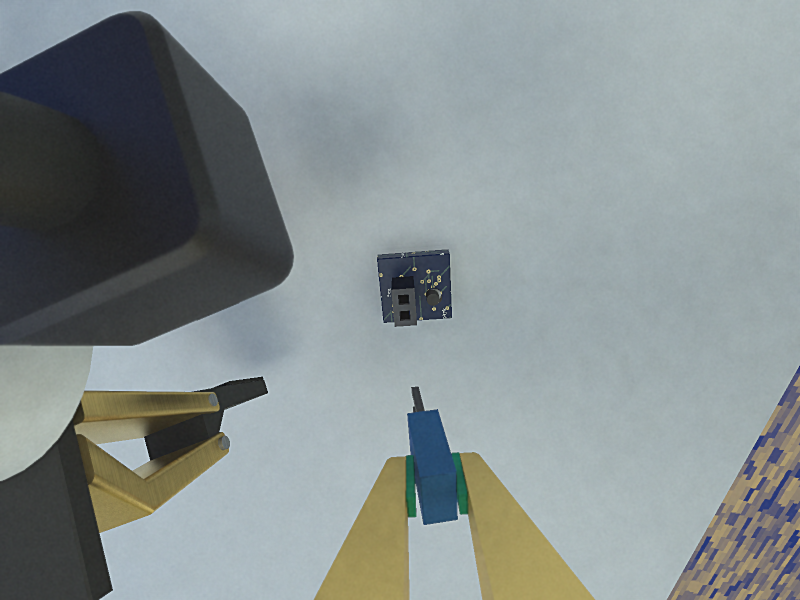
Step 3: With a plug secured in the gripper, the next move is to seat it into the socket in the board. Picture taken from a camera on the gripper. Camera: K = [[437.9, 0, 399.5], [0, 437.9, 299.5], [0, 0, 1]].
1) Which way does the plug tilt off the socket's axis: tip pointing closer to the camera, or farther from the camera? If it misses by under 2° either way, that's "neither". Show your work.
Tip at (415, 399)
30 mm back along its center line: (432, 469)
If it were straight, that would be at (419, 465)
The difference has a component of 5.2 px farther from the camera
At about 2.93 px/mm, that's 5.2 / 2.93 = 1.8 mm
Its tail end leans asin(1.8 / 30) = 3° that way, so its tip points closer to the camera
=> Closer
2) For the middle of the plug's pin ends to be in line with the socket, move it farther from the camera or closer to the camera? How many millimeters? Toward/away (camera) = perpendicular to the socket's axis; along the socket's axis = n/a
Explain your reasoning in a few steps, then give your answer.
Tip at (415, 399), socket at (404, 307)
Gap along the axis ≈ 62.9 mm
Pushed straight in, it lands at (411, 320)
Its miss has a component of 12.4 px farther from the camera
Scale that way ≈ 1.99 px/mm
Offset = 12.4 / 1.99 = 6.2 mm
=> Closer, 6.2 mm
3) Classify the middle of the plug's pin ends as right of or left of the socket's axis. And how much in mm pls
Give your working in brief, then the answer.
Tip at (415, 399), socket at (404, 307)
Gap along the axis ≈ 62.9 mm
Pushed straight in, it lands at (411, 320)
Its miss has a component of 6.7 px right
Scale that way ≈ 2.17 px/mm
Offset = 6.7 / 2.17 = 3.1 mm
=> Right, 3.1 mm
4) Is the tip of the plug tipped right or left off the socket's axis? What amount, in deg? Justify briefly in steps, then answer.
Tip at (415, 399)
30 mm back along its center line: (432, 469)
If it were straight, that would be at (419, 465)
The difference has a component of 13.1 px right
At about 3.74 px/mm, that's 13.1 / 3.74 = 3.5 mm
Its tail end leans asin(3.5 / 30) = 7° that way, so its tip points left
=> Left, 7°
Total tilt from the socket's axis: 8°
